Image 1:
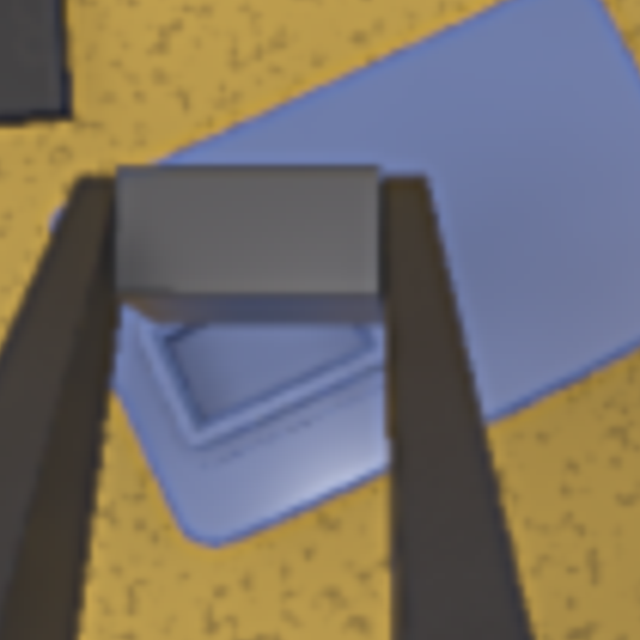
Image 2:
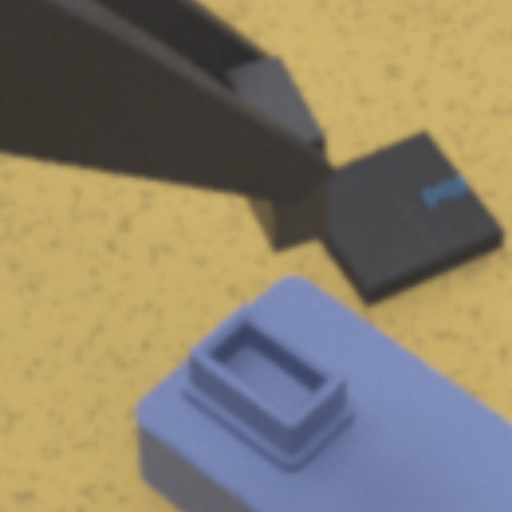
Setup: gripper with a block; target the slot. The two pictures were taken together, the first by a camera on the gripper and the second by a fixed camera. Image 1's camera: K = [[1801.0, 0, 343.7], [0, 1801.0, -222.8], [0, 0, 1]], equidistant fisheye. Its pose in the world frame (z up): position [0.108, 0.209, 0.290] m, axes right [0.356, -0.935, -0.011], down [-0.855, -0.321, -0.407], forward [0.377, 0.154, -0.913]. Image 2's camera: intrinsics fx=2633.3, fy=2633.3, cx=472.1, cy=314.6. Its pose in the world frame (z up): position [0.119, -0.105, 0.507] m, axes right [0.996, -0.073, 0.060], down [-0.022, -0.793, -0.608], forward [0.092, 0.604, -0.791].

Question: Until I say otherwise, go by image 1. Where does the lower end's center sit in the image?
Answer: (269, 271)

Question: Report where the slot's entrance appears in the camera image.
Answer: (263, 340)

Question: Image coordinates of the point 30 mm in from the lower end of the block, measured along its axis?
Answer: (246, 230)

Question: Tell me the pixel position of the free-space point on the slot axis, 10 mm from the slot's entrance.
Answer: (259, 331)

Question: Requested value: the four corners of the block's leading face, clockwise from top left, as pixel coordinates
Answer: (158, 216), (382, 216), (382, 327), (155, 325)

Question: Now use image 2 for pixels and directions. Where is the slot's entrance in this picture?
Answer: (268, 363)

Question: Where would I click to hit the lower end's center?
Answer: (279, 205)

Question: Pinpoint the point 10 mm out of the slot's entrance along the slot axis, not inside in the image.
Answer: (268, 335)

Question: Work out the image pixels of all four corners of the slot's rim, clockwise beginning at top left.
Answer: (207, 350), (246, 316), (328, 376), (290, 411)

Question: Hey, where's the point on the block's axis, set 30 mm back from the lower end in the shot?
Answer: (274, 102)

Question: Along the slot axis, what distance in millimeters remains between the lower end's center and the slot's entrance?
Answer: 56 mm

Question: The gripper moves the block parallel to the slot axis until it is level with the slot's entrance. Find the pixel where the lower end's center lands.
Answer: (278, 374)

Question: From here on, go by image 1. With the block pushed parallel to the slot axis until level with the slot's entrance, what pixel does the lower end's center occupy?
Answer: (291, 333)

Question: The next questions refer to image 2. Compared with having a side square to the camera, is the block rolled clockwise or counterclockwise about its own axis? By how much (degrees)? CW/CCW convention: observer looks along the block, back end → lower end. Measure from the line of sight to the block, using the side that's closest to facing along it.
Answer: Counterclockwise, 21°

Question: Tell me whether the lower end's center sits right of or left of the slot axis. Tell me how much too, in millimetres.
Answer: Right, 2 mm

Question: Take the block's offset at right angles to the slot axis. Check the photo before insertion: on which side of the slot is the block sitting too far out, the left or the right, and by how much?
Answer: The right, 2 mm

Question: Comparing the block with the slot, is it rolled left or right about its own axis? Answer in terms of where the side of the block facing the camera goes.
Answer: Left

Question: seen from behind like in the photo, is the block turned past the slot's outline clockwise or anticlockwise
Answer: clockwise

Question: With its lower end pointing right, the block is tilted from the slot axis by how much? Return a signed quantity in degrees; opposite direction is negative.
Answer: 2

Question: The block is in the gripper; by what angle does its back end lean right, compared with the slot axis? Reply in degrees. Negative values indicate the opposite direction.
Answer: -2
